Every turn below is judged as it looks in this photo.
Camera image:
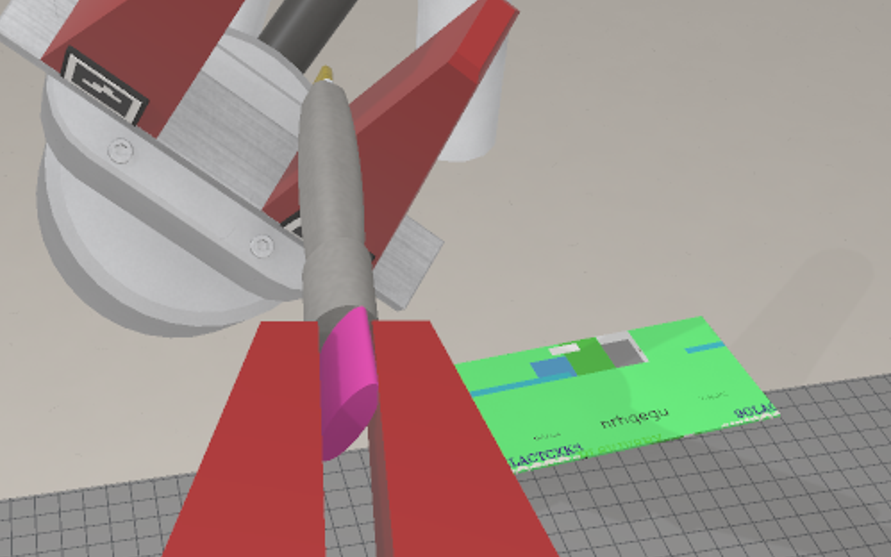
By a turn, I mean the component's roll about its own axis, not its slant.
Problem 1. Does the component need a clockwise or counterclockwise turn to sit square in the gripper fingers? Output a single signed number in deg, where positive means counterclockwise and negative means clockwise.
27
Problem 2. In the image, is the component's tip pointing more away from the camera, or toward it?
away
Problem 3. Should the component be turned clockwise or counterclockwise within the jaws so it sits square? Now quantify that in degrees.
counterclockwise, 27°
